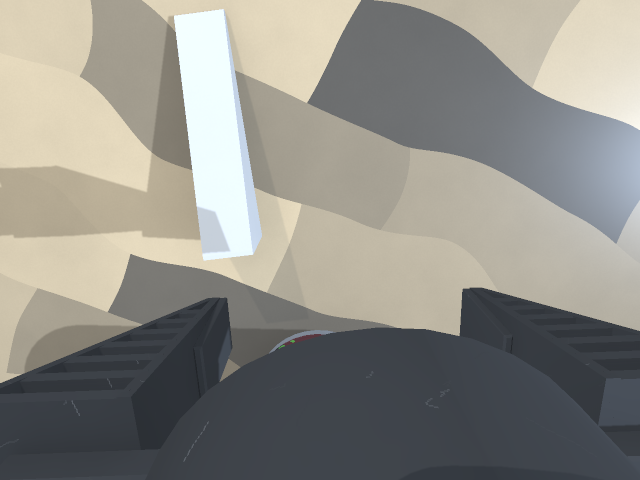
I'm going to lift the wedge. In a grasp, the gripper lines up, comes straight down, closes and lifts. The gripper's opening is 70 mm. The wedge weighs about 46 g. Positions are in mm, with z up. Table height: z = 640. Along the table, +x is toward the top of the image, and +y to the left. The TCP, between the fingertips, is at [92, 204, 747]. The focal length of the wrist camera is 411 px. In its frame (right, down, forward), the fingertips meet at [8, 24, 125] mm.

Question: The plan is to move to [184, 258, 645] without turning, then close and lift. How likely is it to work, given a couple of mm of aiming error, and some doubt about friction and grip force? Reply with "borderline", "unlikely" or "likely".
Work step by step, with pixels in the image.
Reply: Open fingertips: [148, 50] and [293, 44]
Their height above the table: 5 mm
Way in: clear.
The fingers overlap it by 5 mm from their tips.
Width at the pads: 23 mm
Once gripped, the pads press on it head-on.
Weight: about 46 g
Center of mass: [222, 167], 56 mm horizontally from the middle of where it's gripped
The pads can hold that.
Answer: likely
